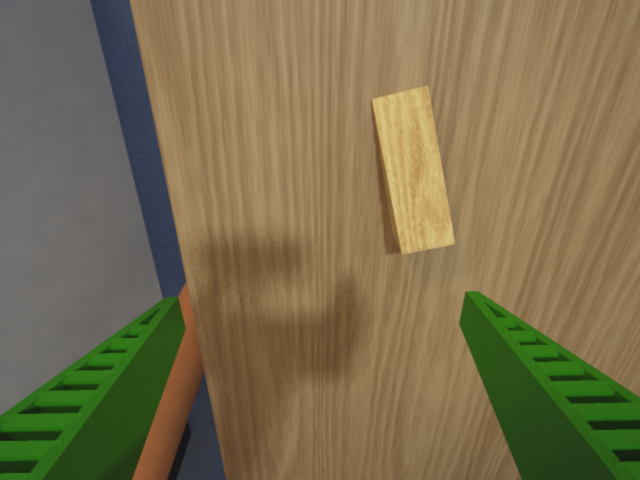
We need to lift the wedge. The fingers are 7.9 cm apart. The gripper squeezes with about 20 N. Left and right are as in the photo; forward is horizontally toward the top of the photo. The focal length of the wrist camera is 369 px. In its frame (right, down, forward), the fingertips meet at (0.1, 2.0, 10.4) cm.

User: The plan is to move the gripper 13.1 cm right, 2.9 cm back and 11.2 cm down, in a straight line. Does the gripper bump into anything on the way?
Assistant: No.

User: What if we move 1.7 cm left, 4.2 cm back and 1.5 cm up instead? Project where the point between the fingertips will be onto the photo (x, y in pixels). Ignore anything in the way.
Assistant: (265, 454)

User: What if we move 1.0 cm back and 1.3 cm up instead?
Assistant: (322, 372)

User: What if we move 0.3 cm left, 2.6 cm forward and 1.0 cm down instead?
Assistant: (312, 211)

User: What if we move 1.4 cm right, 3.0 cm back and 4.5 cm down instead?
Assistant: (352, 298)

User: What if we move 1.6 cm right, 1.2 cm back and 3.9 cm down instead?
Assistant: (362, 271)

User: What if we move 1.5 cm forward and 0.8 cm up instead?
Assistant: (322, 283)

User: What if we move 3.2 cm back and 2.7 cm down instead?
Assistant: (320, 331)

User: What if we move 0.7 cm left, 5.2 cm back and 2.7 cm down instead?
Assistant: (304, 369)
